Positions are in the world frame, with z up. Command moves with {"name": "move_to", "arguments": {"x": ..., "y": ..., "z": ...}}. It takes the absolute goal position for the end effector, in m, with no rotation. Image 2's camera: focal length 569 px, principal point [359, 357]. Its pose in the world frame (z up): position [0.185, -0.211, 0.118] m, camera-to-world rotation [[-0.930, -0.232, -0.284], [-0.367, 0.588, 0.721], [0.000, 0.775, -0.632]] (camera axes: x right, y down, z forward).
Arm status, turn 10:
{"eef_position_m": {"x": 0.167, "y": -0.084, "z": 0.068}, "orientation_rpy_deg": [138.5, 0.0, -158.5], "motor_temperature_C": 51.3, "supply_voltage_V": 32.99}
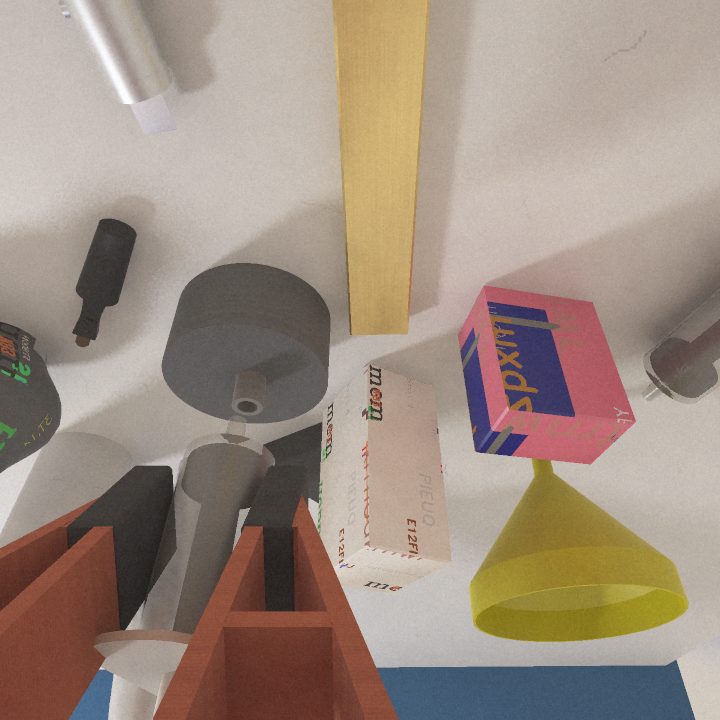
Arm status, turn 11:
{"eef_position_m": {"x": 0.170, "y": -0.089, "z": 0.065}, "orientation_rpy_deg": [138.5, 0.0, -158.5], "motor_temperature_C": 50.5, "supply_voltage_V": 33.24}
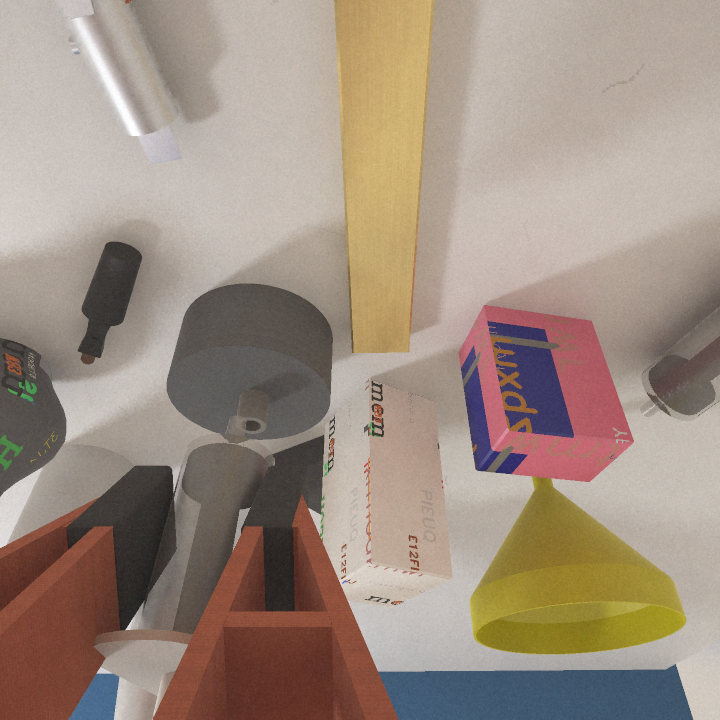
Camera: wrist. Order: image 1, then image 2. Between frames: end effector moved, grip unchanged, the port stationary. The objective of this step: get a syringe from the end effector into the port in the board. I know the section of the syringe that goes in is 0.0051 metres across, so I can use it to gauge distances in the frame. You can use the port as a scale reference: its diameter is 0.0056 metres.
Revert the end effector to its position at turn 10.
{"name": "move_to", "arguments": {"x": 0.167, "y": -0.084, "z": 0.068}}

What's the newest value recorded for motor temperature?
50.5 C

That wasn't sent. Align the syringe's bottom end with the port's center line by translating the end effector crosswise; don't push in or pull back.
{"name": "move_to", "arguments": {"x": 0.164, "y": -0.074, "z": 0.065}}
